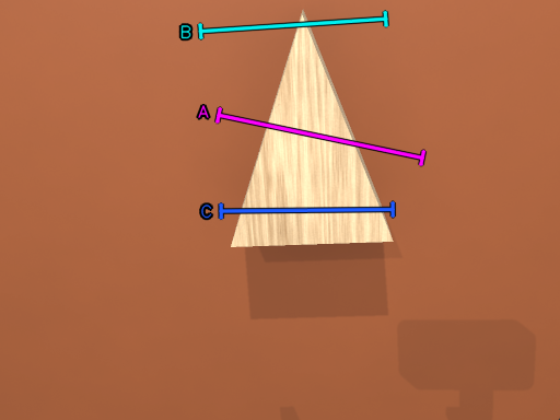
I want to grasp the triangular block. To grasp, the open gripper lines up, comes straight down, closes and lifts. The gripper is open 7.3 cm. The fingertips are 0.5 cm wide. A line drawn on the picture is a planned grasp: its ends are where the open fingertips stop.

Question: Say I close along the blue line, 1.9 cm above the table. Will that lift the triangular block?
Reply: Yes.
